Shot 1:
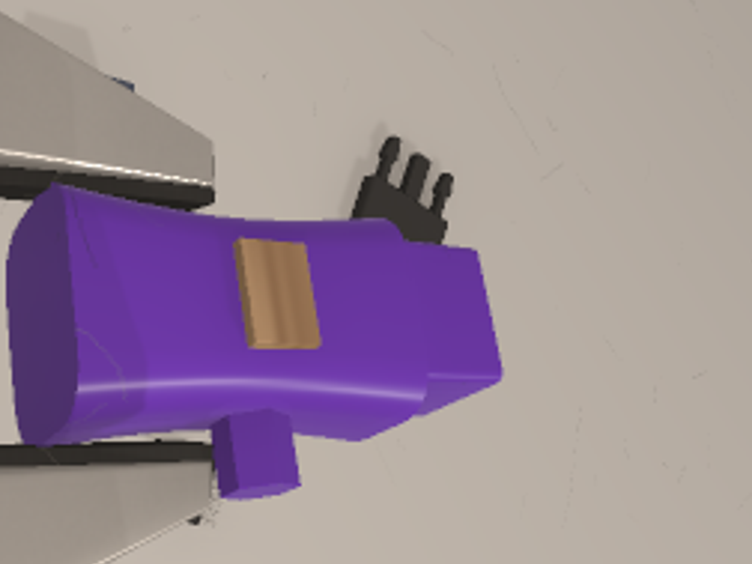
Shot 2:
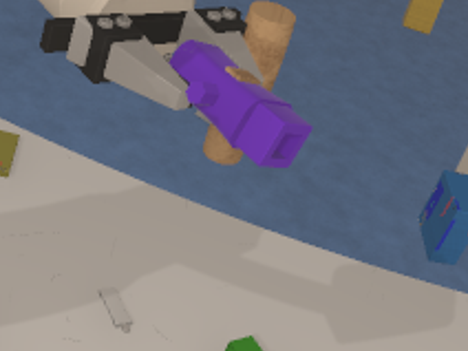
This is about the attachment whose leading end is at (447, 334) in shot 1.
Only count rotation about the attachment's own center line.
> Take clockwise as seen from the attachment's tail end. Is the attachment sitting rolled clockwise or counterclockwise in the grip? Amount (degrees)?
Counterclockwise, 16°
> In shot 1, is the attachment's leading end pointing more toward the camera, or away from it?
Away
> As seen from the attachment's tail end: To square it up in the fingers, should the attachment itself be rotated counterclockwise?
No
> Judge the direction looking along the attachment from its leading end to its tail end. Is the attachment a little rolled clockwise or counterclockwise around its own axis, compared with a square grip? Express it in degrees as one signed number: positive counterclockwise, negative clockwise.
-16
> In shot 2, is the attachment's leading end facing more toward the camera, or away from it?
Toward
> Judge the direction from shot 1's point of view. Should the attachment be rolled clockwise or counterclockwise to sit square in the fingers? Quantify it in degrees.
Clockwise, 16°
